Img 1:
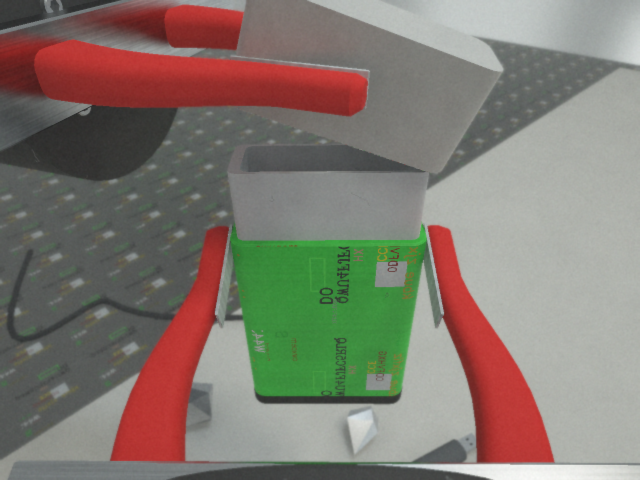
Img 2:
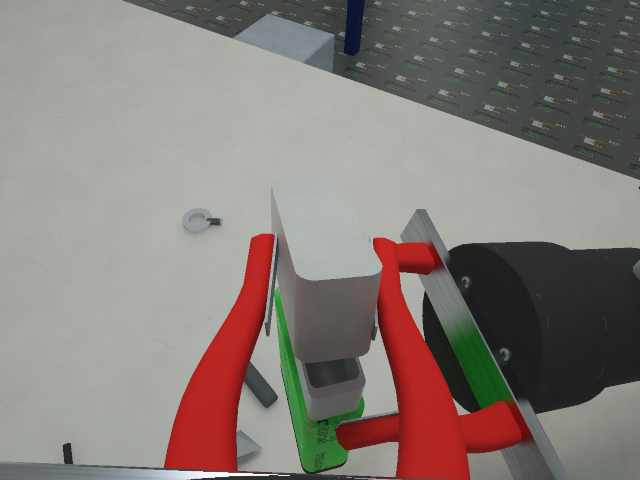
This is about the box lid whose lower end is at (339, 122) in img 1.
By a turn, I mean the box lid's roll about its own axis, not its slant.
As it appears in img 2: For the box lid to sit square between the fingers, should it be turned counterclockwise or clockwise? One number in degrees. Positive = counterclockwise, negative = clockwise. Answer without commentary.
-13
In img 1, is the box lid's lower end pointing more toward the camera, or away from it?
Away
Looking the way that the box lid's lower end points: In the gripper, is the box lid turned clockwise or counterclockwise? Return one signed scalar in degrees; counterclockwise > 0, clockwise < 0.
13
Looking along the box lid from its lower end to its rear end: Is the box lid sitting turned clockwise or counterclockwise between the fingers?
Clockwise
